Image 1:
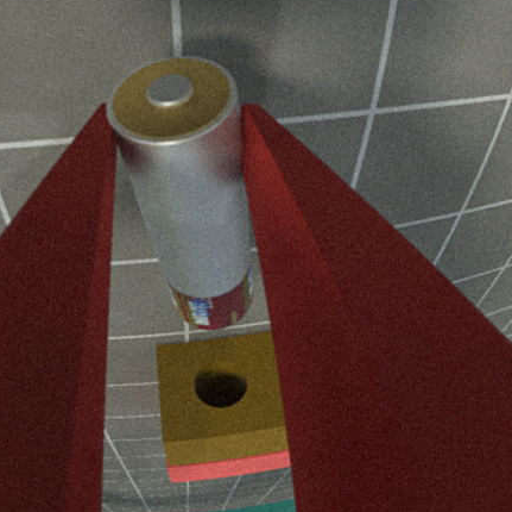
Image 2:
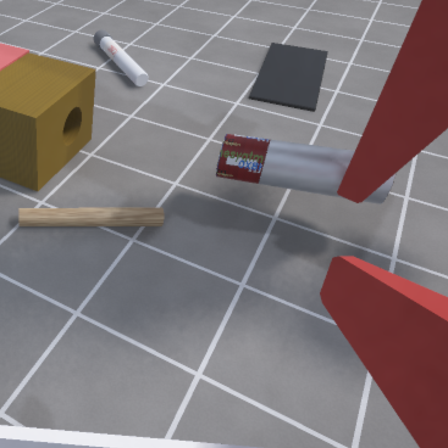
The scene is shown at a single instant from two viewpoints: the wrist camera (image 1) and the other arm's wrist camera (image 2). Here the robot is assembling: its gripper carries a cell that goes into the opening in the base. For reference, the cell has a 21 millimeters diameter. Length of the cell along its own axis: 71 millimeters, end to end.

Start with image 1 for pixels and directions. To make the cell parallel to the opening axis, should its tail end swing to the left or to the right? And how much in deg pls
5° right
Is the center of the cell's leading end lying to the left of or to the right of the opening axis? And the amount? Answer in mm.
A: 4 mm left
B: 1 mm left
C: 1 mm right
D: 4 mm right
A
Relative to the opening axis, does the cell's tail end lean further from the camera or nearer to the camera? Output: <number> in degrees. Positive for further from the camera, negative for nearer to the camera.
-6
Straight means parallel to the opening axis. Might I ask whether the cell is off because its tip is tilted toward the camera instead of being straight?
No
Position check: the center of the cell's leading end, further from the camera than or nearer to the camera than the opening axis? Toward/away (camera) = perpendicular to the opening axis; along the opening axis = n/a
nearer
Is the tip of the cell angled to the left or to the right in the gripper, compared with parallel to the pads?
right
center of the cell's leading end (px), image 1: (213, 294)
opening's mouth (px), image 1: (220, 384)
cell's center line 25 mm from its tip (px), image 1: (203, 246)
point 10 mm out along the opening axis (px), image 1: (221, 374)
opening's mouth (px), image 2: (72, 126)
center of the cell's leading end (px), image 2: (220, 155)
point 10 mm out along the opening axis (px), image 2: (88, 131)
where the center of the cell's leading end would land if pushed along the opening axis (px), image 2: (77, 113)
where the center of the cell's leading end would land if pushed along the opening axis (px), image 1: (210, 398)
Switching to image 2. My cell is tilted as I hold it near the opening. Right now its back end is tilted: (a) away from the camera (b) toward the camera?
a
